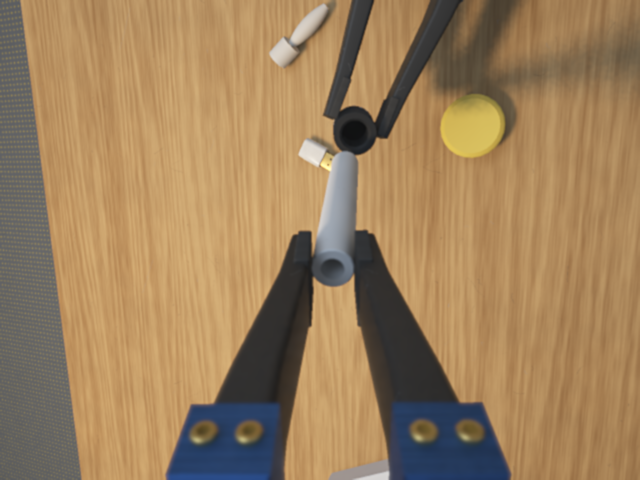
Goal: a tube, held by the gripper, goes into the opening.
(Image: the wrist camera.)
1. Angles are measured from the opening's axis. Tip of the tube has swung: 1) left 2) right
2
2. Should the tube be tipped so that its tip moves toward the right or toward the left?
Its tip should move toward the left.
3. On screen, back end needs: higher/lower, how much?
Higher, 2.1°
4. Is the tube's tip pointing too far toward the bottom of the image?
No
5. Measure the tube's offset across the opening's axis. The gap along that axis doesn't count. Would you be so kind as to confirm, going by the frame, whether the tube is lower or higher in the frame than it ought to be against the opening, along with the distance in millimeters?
Lower, 15 mm
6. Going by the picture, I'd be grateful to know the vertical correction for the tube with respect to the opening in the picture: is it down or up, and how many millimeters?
Up, 15 mm
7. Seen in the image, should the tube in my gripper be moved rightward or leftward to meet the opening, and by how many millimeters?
Rightward, 6 mm
